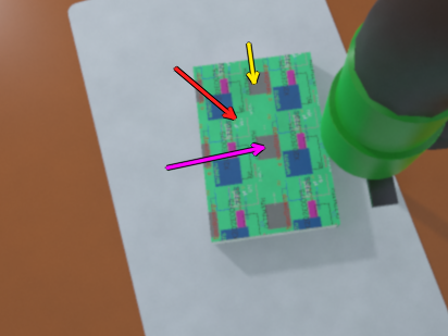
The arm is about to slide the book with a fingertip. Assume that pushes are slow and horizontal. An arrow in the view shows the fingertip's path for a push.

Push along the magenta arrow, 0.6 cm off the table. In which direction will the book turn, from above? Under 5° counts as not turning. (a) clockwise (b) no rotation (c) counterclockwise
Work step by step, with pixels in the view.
The push goes from (167, 167) to (262, 147).
In the view, it goes mostly right.
The center of mass is at (263, 145).
The push's line passes through the center of mass.
Pushing right, through the center of mass, slides it with almost no turn.
Answer: b
